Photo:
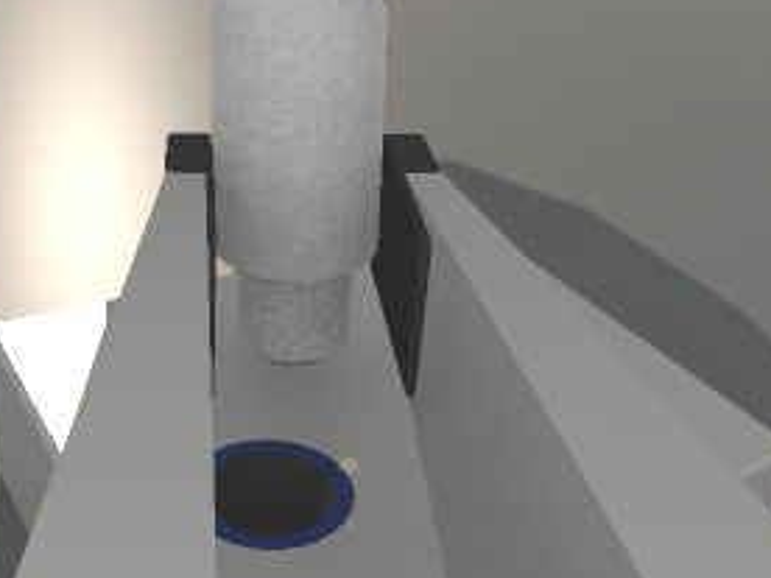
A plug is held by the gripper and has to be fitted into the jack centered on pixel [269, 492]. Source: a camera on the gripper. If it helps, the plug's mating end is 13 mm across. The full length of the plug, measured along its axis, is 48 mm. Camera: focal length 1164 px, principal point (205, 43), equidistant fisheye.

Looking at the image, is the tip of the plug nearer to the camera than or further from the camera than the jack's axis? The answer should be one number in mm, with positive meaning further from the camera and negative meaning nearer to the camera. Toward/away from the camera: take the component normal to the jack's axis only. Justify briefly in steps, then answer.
Bottom at (293, 345), jack at (269, 492)
Gap along the axis ≈ 2.2 mm
Pushed straight in, it lands at (292, 360)
Its miss has a component of 131.8 px further from the camera
Scale that way ≈ 5.42 px/mm
Offset = 131.8 / 5.42 = 24.3 mm
So: 24.3
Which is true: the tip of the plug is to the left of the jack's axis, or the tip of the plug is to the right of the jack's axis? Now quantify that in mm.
right, 1.7 mm
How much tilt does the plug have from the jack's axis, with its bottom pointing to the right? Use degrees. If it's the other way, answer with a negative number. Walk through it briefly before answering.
Bottom at (293, 345)
30 mm back along its center line: (297, 110)
If it were straight, that would be at (305, 113)
The difference has a component of 8.4 px to the left
At about 9.24 px/mm, that's 8.4 / 9.24 = 0.9 mm
Its back end leans asin(0.9 / 30) = 2° that way, so its bottom points to the right
So: 2
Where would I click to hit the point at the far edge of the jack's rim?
(271, 452)
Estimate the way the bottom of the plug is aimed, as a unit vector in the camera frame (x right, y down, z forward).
[0.01, 0.95, 0.30]
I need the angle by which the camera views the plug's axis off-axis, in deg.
58°
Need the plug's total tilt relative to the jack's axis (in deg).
2°
